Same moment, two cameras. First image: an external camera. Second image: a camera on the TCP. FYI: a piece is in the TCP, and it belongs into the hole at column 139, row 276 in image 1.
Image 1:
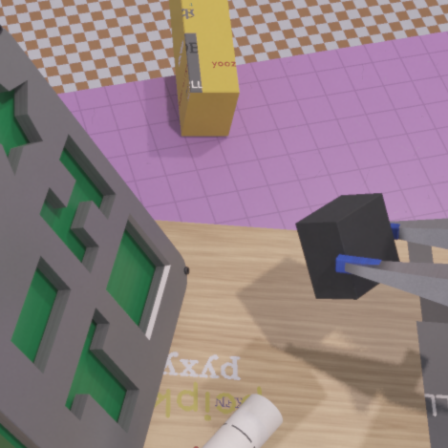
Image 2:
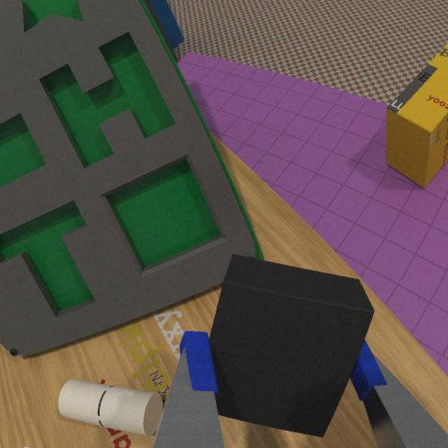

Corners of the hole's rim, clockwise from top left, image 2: x=104, y=197, x=186, y=159, x=222, y=238, x=142, y=273
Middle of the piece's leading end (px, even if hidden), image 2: x=280, y=326
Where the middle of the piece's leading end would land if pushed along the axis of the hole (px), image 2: x=236, y=237
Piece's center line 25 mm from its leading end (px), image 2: x=278, y=364
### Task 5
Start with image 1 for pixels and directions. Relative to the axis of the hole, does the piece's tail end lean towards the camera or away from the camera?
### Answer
Towards
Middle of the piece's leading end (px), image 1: x=327, y=246
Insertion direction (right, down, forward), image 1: [-0.81, 0.10, 0.58]
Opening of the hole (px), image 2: x=164, y=218
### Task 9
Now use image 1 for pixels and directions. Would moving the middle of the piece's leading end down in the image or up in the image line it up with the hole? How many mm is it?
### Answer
Down, 8.8 mm
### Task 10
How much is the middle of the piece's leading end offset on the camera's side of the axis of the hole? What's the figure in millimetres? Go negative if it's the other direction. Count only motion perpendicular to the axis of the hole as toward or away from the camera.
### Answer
-37.9
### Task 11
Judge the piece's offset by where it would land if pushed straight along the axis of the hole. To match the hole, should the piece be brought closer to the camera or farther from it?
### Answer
Closer
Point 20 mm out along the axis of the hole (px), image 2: x=164, y=230
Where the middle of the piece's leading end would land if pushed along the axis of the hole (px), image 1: x=173, y=258
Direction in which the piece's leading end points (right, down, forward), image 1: [-0.64, 0.05, 0.77]
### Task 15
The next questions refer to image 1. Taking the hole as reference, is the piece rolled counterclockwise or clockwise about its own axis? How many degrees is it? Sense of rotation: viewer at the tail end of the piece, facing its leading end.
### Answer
Clockwise, 34°
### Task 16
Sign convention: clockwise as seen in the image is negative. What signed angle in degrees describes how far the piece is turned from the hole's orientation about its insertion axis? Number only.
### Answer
-34
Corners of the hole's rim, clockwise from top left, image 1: x=130, y=218, x=168, y=265, x=148, y=335, x=108, y=288
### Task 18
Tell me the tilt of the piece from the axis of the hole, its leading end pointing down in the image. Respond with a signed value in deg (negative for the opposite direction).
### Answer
-3
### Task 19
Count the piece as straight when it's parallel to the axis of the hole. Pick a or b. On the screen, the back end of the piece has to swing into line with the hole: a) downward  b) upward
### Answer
b
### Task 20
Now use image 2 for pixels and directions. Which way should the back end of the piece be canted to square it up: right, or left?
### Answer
It should be canted right.
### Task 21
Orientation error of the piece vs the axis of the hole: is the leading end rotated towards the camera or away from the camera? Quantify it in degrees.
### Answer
Away, 9°
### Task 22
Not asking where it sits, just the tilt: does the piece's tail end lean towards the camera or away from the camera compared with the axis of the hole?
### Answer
Towards
